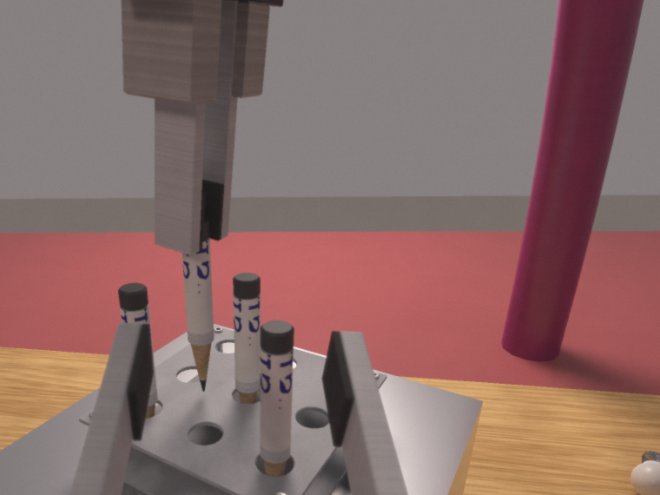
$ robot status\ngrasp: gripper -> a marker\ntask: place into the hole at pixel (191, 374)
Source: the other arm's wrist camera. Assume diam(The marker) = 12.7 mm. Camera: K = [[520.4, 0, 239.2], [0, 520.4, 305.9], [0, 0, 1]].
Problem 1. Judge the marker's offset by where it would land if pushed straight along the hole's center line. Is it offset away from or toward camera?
Toward
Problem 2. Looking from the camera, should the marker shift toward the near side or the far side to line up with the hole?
Far side
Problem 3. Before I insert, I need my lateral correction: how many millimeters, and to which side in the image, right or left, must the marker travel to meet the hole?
6 mm, left
